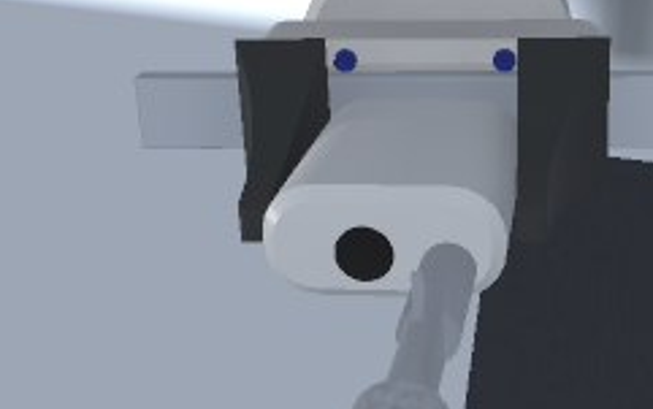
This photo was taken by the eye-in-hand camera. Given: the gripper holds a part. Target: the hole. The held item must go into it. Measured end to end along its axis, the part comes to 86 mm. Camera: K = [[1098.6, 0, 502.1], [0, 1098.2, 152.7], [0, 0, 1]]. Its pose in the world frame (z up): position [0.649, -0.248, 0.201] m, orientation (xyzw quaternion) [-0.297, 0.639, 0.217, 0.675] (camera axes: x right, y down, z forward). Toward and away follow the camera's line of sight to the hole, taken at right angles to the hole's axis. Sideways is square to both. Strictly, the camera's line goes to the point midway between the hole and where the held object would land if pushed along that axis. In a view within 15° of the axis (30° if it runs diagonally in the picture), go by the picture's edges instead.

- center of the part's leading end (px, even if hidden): x=448, y=267
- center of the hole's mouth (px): x=364, y=254
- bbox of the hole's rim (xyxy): [334, 227, 393, 280]
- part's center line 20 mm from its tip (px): x=429, y=333
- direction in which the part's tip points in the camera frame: [0.07, -0.31, 0.95]
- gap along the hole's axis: 14 mm
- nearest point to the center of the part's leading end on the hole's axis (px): x=345, y=295
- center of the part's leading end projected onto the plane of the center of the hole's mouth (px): x=459, y=228

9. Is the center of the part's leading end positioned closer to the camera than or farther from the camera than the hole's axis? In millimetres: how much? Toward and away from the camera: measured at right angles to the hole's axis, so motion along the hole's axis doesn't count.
10 mm closer

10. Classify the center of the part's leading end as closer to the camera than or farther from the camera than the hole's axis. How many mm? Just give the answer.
10 mm closer

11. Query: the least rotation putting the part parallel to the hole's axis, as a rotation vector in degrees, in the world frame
[0, 0, -2]

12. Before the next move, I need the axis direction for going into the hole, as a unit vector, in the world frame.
[0.92, 0.38, -0.03]

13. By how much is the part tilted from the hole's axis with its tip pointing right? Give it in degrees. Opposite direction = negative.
+1

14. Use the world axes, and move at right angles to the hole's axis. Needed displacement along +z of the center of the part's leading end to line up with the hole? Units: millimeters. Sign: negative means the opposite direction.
+14

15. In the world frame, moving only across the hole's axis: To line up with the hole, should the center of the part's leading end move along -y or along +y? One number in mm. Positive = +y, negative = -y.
+6
